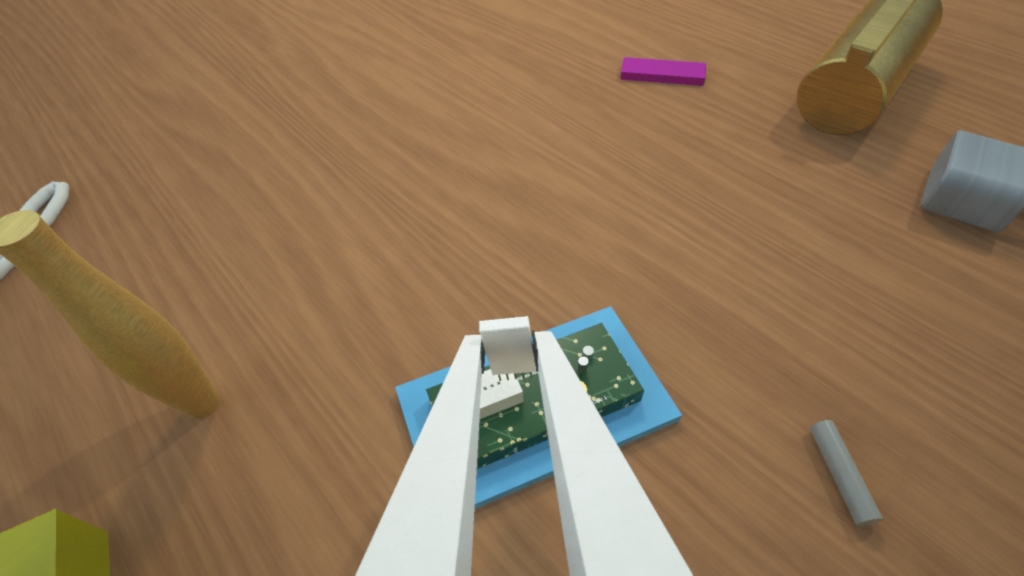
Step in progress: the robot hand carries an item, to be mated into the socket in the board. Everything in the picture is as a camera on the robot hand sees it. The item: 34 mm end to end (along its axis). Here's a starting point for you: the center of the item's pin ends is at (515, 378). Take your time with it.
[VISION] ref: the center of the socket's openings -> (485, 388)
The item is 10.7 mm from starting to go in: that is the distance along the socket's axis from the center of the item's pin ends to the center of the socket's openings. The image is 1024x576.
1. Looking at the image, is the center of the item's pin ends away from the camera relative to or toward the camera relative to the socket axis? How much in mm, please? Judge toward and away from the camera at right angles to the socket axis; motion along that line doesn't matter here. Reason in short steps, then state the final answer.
Tip at (515, 378), socket at (485, 388)
Gap along the axis ≈ 10.7 mm
Pushed straight in, it lands at (517, 393)
Its miss has a component of 9.9 px toward the camera
Scale that way ≈ 2.62 px/mm
Offset = 9.9 / 2.62 = 3.8 mm
So: 3.8 mm toward
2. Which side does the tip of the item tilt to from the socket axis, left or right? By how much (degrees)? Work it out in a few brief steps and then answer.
Tip at (515, 378)
30 mm back along its center line: (505, 331)
If it were straight, that would be at (511, 327)
The difference has a component of 6.3 px left
At about 3.52 px/mm, that's 6.3 / 3.52 = 1.8 mm
Its top leans asin(1.8 / 30) = 3° that way, so its tip points right
So: 3° right
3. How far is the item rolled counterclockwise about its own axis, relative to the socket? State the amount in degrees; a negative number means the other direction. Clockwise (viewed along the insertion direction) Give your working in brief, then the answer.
Across its tip, its midline runs from (499, 380) to (532, 376)
Matched to the socket, that would run from (500, 385) to (531, 372)
So it's rolled about 20° clockwise
So: -20
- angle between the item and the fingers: 51°
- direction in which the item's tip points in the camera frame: [0.10, 0.58, 0.81]
